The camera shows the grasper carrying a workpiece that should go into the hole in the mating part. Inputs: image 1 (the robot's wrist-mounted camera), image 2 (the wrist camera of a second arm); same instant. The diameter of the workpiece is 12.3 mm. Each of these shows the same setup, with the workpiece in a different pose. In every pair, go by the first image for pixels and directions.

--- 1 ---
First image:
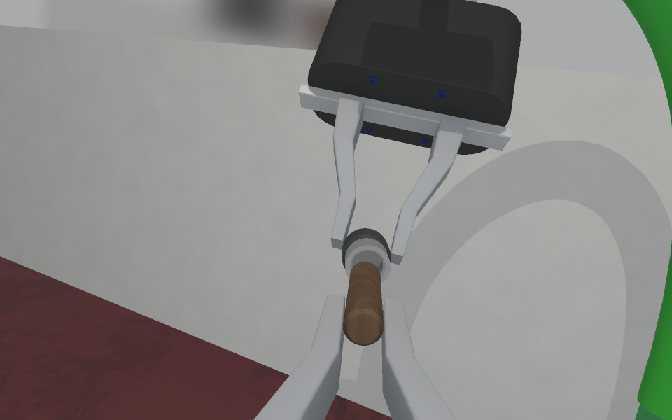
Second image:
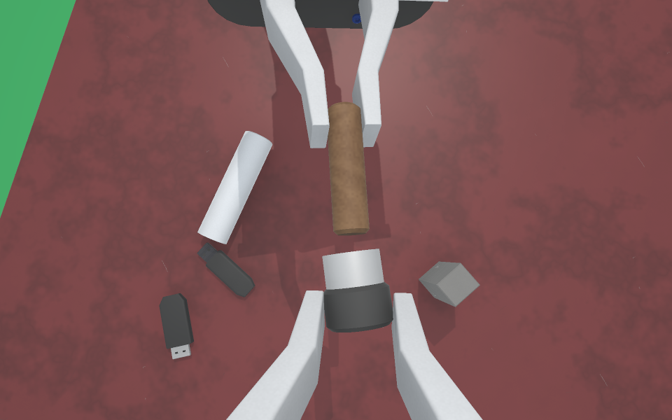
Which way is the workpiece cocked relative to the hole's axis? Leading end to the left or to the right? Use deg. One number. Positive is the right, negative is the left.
4
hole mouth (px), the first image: (367, 266)
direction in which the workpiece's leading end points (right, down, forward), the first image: [0.09, -0.20, 0.98]

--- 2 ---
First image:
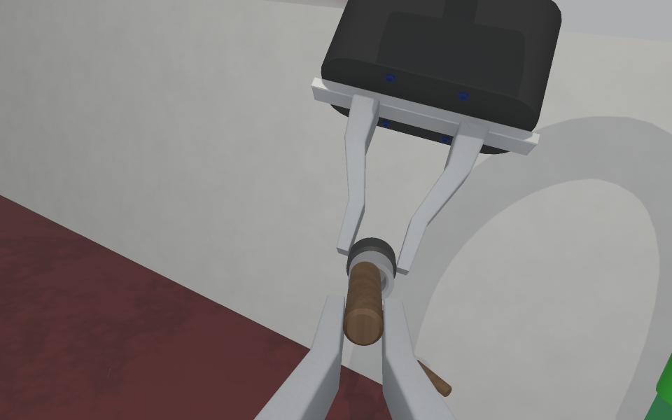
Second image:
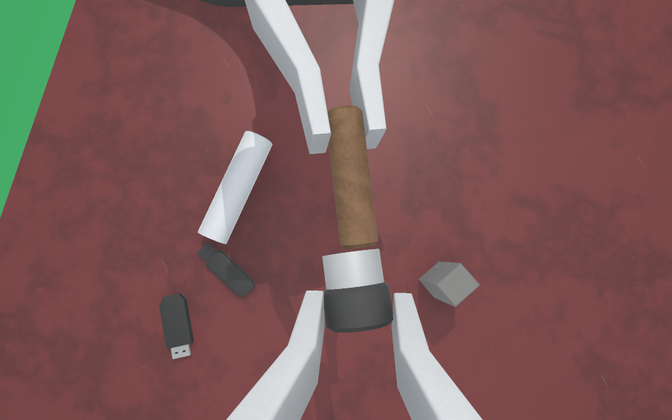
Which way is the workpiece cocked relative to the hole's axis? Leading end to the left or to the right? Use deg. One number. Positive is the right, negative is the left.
-1
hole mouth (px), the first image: (370, 282)
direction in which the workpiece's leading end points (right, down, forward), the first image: [0.09, -0.20, 0.98]

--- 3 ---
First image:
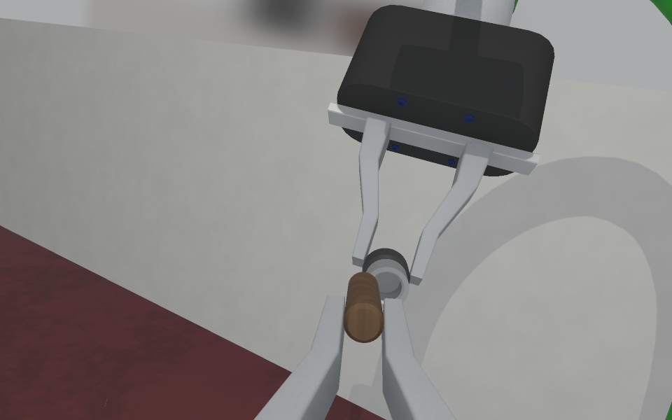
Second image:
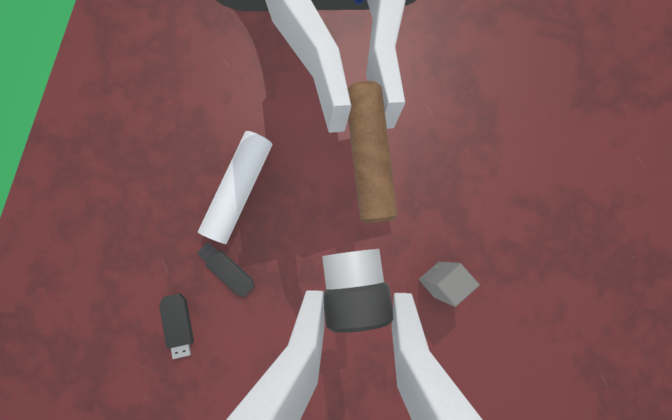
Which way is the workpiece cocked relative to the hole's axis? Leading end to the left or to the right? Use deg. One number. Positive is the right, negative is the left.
-2
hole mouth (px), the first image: (386, 288)
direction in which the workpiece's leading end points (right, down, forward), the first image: [0.07, -0.06, 1.00]

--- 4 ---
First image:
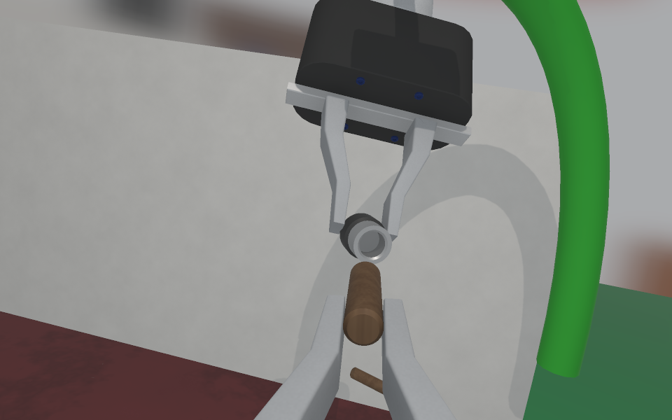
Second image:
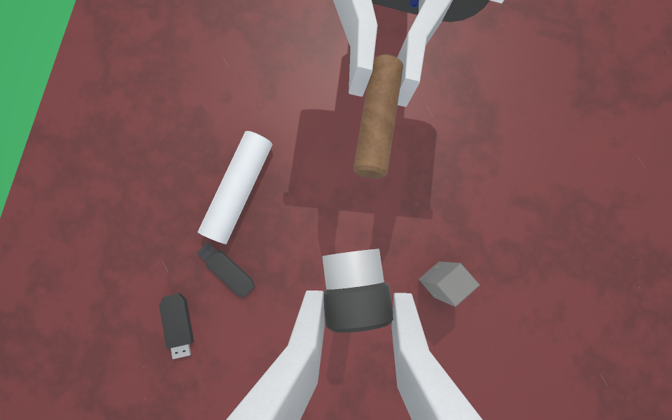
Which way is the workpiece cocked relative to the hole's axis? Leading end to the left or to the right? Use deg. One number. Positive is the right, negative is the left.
17
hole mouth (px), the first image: (372, 245)
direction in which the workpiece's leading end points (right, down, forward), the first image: [0.09, -0.20, 0.98]

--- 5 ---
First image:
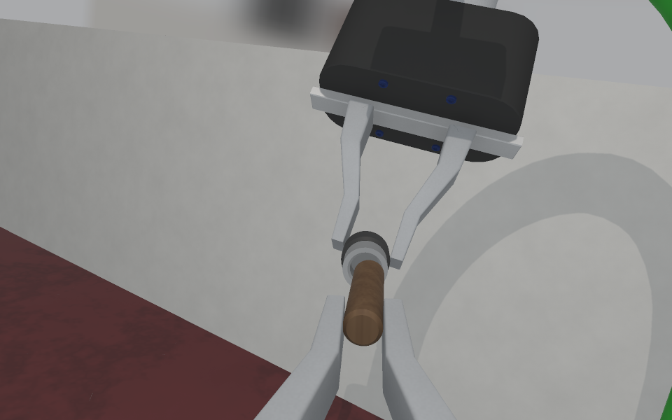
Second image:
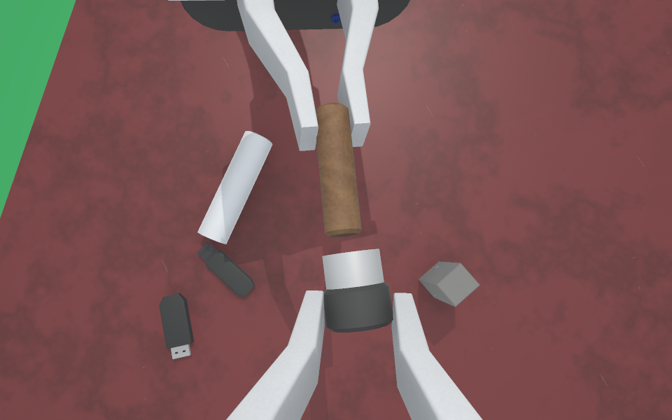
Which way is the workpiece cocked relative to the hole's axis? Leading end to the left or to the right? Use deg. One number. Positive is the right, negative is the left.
2
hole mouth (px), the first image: (365, 269)
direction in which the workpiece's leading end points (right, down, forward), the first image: [0.13, -0.22, 0.97]

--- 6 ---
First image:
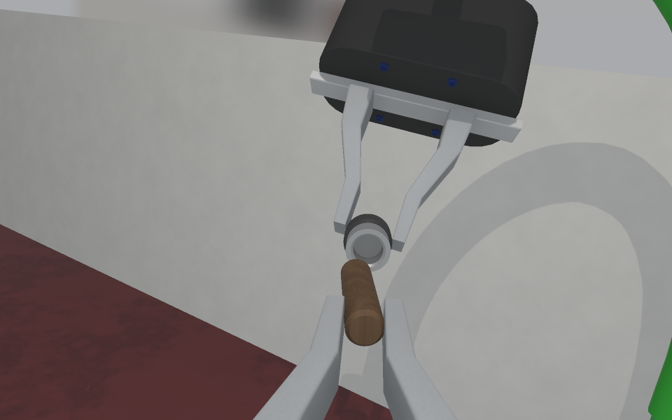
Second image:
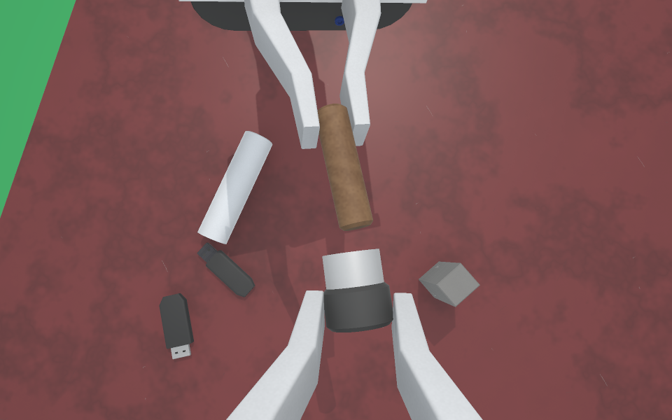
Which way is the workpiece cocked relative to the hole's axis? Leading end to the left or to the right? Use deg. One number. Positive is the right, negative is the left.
-5
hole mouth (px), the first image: (368, 250)
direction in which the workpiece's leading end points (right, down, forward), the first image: [-0.01, -0.23, 0.97]
